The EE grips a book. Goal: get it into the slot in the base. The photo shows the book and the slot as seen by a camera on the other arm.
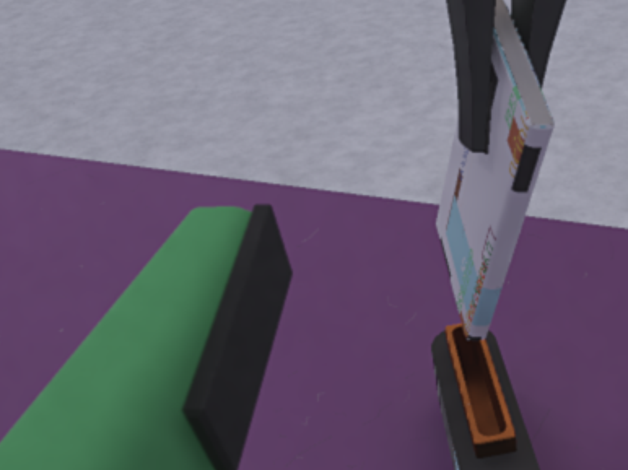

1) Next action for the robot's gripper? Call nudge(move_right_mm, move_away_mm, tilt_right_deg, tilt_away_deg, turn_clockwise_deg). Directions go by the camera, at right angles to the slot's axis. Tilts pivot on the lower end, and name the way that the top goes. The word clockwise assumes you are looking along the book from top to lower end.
nudge(2.4, -28.7, -14, 15, 3)

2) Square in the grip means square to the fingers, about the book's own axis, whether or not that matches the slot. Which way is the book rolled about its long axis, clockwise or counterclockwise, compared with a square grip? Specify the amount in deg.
0.0°

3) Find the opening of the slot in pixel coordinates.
(477, 376)

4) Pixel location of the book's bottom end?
(459, 277)

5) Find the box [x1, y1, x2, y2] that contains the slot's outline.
[452, 324, 505, 436]

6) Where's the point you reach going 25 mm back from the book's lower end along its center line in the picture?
(472, 229)

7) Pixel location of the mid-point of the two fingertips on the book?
(493, 148)

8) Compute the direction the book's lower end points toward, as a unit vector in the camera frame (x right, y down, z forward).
[-0.19, 0.59, 0.79]

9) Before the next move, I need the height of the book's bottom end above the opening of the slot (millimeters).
23

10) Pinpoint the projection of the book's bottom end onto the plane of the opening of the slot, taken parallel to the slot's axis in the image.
(465, 327)
